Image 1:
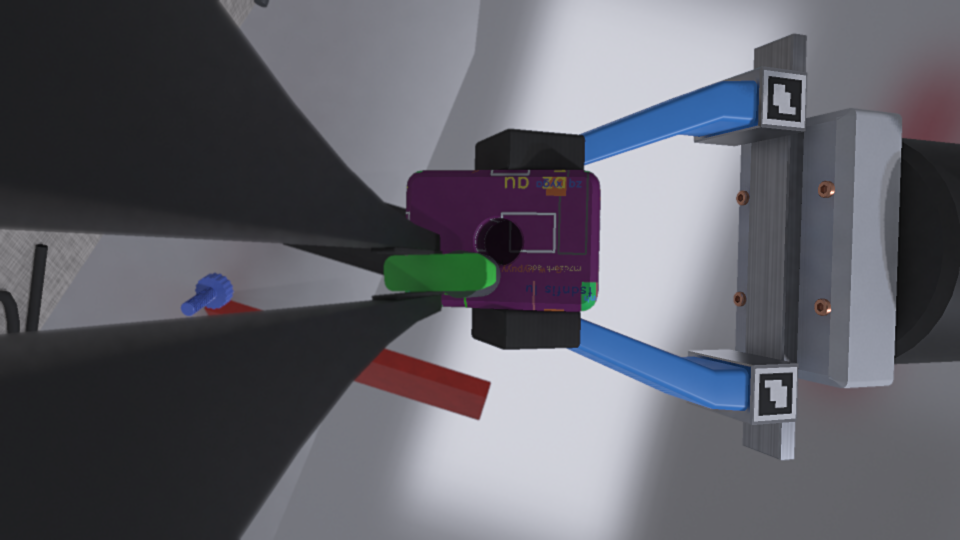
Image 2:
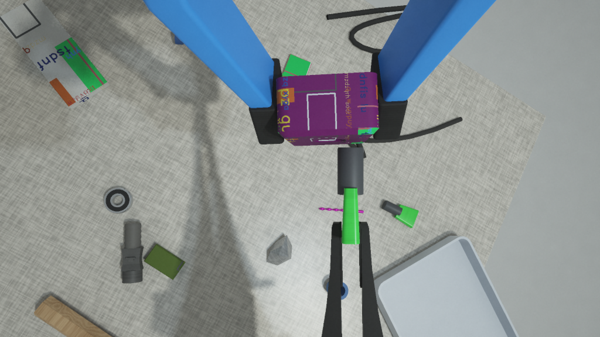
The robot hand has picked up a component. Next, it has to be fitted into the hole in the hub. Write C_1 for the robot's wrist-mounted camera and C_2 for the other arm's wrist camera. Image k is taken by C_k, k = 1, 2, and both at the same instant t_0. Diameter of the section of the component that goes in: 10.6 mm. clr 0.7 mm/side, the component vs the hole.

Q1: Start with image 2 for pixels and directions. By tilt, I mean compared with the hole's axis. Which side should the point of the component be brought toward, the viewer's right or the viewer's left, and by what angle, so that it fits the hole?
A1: The viewer's left, 2°
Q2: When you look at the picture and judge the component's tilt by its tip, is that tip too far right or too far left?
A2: The tip is too far right.
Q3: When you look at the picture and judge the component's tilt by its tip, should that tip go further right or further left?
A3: The tip should go further left.
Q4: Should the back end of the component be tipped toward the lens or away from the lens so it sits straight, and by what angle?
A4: Toward the lens, 3°
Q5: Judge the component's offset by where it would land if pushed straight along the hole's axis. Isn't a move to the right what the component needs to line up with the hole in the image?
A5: No
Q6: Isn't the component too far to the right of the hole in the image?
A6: Yes
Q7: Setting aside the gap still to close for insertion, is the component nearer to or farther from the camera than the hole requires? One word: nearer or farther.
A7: farther
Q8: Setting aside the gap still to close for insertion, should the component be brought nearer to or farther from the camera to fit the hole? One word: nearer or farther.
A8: nearer
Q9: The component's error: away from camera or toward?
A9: Away from the camera.
